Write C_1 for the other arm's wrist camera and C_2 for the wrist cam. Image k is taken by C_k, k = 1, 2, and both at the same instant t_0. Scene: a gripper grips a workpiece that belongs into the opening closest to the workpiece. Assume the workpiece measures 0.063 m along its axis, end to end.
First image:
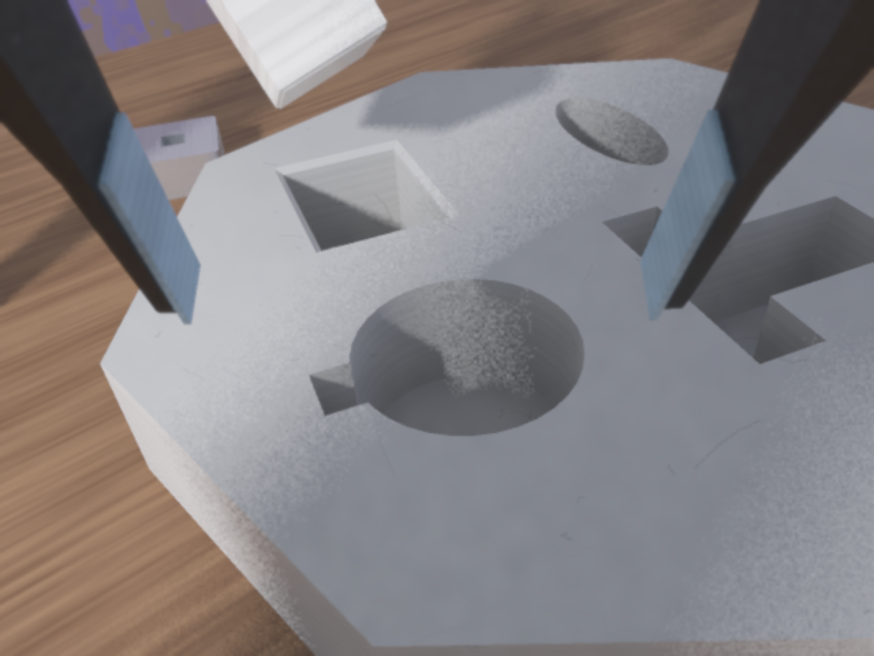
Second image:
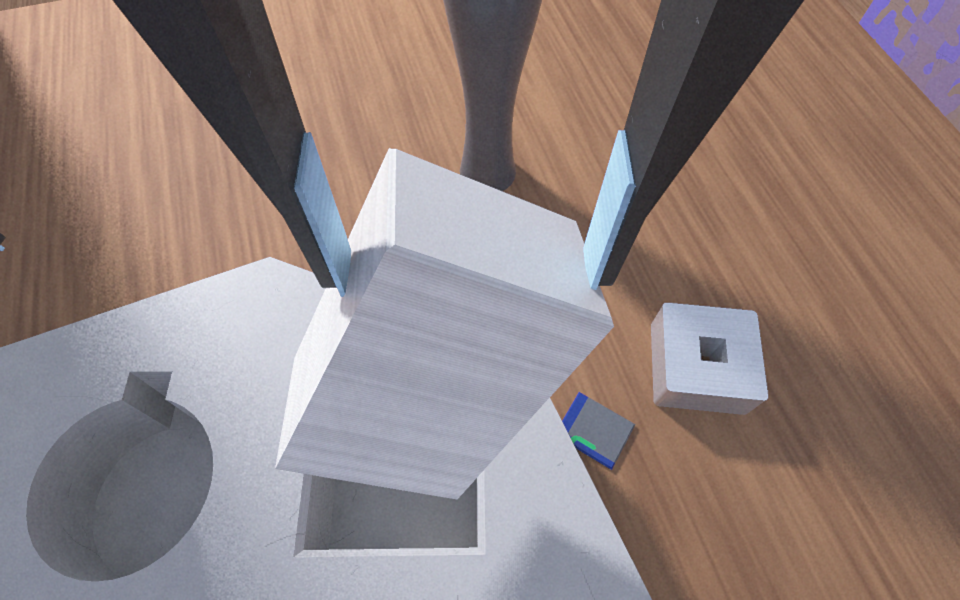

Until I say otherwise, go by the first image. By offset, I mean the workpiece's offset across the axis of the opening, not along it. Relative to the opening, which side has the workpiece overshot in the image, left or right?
Left
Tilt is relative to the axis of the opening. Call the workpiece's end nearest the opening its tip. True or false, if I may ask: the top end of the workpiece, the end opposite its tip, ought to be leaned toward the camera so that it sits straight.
True
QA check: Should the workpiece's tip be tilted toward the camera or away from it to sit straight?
The tip should be tilted 25° away from the camera.
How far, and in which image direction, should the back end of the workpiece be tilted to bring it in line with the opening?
25° to the right
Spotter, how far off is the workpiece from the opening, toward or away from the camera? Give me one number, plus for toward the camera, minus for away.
+2 mm
